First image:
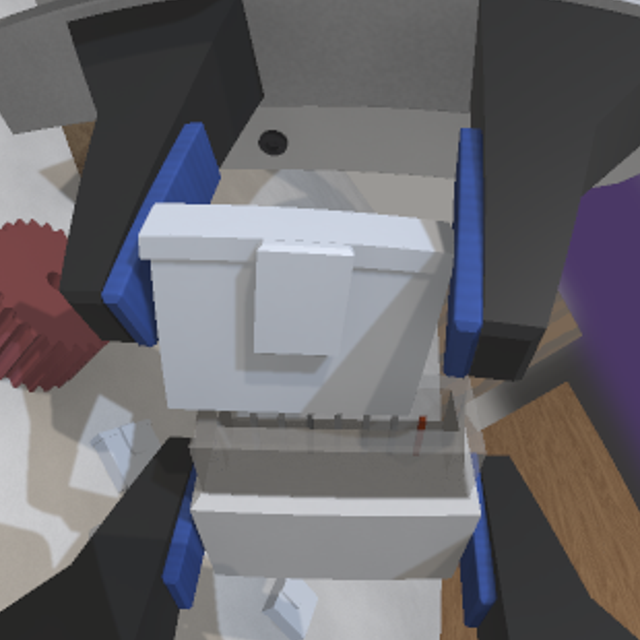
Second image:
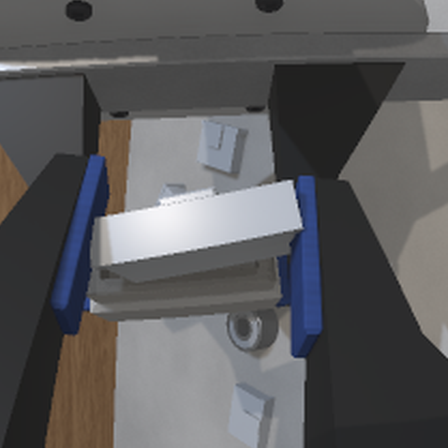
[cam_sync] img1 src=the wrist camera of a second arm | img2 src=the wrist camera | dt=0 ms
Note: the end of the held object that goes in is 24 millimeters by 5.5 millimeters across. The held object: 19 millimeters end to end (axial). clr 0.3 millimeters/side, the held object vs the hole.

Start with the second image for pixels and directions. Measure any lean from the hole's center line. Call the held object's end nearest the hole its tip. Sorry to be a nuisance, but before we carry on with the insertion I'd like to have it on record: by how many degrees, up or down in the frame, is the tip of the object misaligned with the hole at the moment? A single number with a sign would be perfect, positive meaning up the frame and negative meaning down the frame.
+2°
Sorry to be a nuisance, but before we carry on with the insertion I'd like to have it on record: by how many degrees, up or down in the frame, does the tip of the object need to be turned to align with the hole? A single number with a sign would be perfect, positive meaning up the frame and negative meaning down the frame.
-2°
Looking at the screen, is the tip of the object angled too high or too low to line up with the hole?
Too high
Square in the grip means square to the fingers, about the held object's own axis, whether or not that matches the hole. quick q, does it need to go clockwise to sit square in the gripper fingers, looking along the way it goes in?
yes
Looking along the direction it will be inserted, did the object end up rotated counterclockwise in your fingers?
Yes
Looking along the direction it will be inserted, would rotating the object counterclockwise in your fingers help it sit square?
No
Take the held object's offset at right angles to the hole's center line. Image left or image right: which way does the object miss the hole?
Image right
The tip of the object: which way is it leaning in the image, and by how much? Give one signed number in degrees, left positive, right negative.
-5°
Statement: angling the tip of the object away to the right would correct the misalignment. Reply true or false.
false
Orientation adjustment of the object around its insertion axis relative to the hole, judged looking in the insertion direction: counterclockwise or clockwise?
clockwise
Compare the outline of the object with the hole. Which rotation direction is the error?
Counterclockwise
